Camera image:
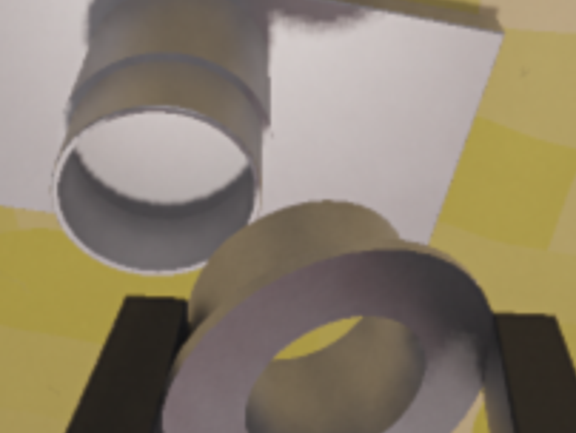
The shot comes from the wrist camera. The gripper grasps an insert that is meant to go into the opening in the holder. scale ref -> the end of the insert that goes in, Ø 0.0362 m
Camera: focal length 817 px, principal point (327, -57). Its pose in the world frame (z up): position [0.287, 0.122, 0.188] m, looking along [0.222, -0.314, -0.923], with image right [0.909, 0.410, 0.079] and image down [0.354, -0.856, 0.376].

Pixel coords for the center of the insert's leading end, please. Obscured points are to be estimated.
(300, 294)
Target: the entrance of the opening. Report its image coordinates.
(157, 195)
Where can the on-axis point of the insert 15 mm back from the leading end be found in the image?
(331, 373)
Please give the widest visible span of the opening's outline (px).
198 px
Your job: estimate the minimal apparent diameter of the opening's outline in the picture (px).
158 px
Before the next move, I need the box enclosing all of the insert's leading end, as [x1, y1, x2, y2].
[186, 200, 405, 382]
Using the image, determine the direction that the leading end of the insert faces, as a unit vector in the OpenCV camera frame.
[-0.31, -0.36, 0.88]
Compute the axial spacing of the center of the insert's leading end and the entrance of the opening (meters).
0.0320 m
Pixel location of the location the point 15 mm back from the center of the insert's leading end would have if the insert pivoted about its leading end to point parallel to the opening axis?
(306, 377)
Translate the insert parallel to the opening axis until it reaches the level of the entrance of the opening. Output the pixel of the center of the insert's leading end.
(292, 167)
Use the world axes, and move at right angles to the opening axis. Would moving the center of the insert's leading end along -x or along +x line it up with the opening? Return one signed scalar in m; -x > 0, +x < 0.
0.0219
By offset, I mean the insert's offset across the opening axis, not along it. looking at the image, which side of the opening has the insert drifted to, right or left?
right
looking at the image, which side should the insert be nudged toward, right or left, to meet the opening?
left
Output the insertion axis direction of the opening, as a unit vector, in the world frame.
[0.00, 0.00, -1.00]
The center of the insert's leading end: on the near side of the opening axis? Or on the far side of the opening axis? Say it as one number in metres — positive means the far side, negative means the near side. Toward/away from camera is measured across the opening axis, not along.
-0.0075
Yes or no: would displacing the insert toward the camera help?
No
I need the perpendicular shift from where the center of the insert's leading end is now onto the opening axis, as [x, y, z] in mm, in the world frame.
[-21.9, -15.4, 0.0]
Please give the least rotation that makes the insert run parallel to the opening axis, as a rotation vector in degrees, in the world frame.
[5, -13, 0]
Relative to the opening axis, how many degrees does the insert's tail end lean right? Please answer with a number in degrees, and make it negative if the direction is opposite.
14
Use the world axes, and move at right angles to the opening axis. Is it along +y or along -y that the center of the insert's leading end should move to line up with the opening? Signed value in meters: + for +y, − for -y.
-0.0154
